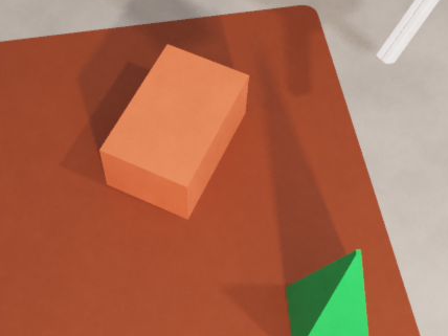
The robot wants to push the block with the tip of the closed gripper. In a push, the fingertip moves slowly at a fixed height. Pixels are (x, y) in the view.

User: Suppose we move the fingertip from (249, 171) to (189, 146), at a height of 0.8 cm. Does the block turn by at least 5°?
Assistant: No.
